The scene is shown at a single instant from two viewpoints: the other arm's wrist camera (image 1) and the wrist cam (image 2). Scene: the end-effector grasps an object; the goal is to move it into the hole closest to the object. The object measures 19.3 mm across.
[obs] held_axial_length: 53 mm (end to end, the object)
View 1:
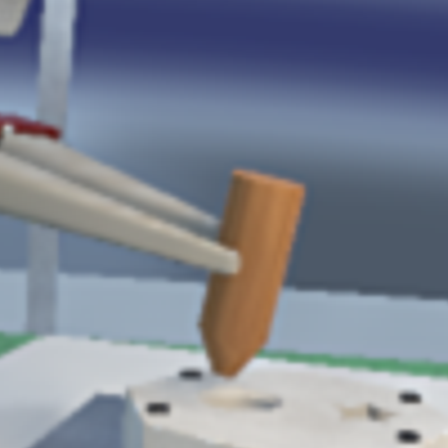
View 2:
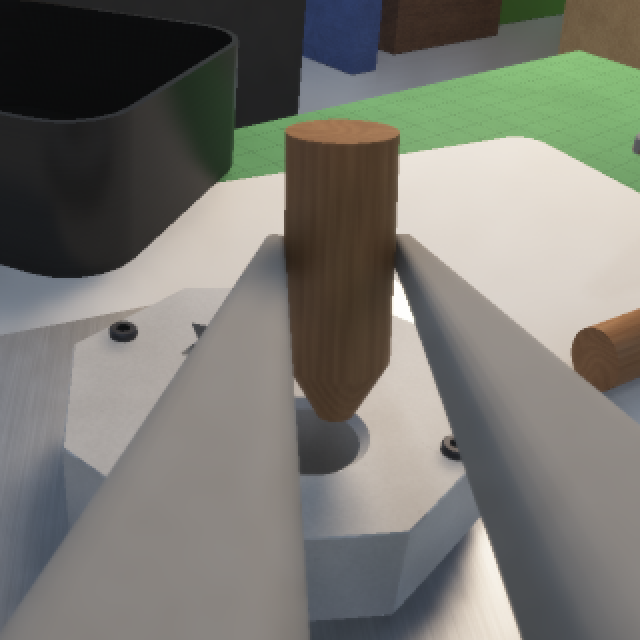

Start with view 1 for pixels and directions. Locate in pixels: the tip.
(223, 373)
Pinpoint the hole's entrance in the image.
(239, 398)
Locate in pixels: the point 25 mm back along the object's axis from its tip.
(244, 284)
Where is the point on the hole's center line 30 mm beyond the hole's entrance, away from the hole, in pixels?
(247, 289)
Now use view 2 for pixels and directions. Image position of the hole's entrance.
(307, 434)
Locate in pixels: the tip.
(335, 413)
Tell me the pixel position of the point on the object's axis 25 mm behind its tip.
(338, 289)
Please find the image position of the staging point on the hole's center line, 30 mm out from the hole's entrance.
(320, 301)
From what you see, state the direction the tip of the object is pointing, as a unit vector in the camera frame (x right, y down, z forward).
[0.00, 0.98, 0.21]
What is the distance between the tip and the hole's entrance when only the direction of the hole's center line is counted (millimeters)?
7.2
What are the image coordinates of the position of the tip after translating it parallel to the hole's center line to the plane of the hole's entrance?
(331, 442)
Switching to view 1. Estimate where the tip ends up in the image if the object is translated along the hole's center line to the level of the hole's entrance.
(221, 399)
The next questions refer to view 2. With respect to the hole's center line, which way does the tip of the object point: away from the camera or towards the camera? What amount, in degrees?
8 degrees towards
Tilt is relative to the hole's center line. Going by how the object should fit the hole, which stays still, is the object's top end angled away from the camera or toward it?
The top end is angled 8 degrees away from the camera.
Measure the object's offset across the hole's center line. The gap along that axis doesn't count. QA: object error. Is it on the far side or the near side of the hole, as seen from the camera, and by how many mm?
Near side, 1.8 mm
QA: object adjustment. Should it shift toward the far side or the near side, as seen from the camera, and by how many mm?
Far side, 1.8 mm
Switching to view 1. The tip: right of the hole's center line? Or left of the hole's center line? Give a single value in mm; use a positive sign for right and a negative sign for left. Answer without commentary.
-4.6
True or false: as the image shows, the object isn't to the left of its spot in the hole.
False
